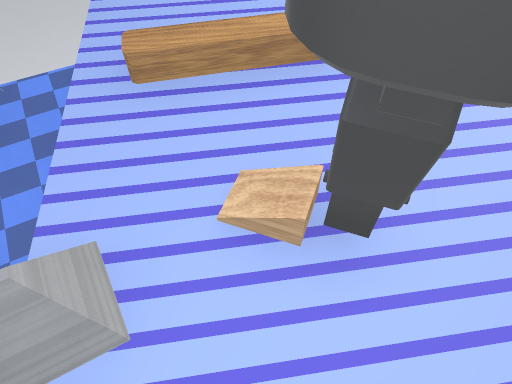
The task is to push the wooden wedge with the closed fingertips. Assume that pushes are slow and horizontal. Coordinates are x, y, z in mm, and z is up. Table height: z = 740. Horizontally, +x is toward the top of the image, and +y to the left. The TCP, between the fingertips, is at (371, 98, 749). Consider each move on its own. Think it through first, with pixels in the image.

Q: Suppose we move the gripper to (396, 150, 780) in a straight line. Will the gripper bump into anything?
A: Path of the gripper's tip: (348, 220) to (239, 136)
Height above the table: 9 mm to 40 mm
After 9 mm, a finger hits the wooden wedge at (313, 201).
Answer: Yes.

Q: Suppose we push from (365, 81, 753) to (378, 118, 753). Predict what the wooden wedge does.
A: Center of mass: (279, 201)
Path: (387, 227) to (305, 203)
The line of the push goes through the center of mass.
That leaves almost no lever to turn it.
Answer: It slides along with almost no turn.

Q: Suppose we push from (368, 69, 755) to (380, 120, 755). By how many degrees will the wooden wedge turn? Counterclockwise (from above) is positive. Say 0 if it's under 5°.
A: Center of mass: (279, 201)
Path: (414, 218) to (302, 197)
The line of the push goes through the center of mass.
That leaves almost no lever to turn it.
Answer: 0

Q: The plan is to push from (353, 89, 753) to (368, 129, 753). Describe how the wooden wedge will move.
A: Center of mass: (279, 201)
Path: (377, 248) to (284, 220)
Looking along the push, its line passes 13 mm left of the center of mass.
Pushing on the left turns it clockwise.
Answer: It slides, and turns clockwise by about 25° (seen from above).

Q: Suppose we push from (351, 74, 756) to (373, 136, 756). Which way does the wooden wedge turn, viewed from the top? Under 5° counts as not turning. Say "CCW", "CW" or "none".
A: Center of mass: (279, 201)
Path: (413, 251) to (268, 208)
Looking along the push, its line passes 11 mm left of the center of mass.
Pushing on the left turns it clockwise.
Answer: CW

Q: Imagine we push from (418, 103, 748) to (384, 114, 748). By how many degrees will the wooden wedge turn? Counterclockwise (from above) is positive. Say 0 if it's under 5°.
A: Center of mass: (279, 201)
Path: (325, 150) to (312, 199)
Looking along the push, its line passes 15 mm left of the center of mass.
Pushing on the left turns it clockwise.
Answer: -21

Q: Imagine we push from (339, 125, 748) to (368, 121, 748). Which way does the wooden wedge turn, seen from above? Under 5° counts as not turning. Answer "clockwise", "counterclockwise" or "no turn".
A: Center of mass: (279, 201)
Path: (296, 283) to (301, 226)
Looking along the push, its line passes 12 mm right of the center of mass.
Pushing on the right turns it counterclockwise.
Answer: counterclockwise
